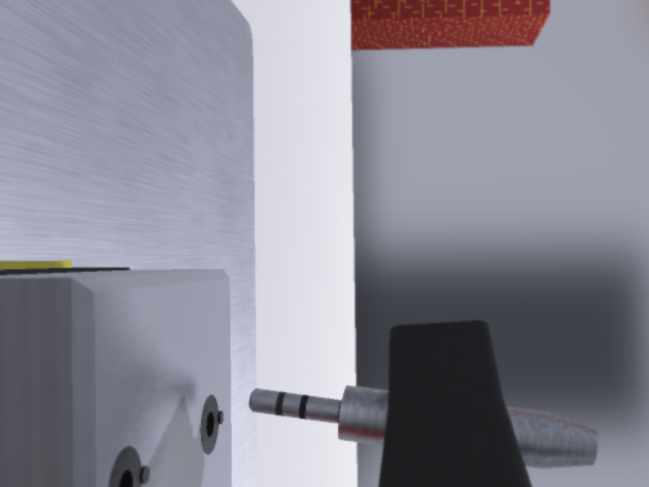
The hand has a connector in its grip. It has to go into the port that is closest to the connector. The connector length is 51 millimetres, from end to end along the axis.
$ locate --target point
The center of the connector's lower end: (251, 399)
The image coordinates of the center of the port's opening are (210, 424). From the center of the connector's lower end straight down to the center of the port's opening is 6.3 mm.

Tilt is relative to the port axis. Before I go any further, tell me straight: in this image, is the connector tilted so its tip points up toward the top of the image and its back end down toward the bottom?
Yes
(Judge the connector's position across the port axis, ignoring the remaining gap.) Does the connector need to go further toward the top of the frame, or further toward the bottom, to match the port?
Further toward the bottom
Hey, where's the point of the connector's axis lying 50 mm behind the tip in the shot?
(590, 446)
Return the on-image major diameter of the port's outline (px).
26 px
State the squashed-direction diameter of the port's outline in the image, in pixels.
8 px
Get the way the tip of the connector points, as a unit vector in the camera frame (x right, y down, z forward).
[-0.99, -0.12, 0.09]
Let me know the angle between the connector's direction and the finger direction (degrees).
82°
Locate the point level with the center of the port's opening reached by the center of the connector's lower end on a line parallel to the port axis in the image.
(209, 399)
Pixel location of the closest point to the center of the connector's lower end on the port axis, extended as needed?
(251, 424)
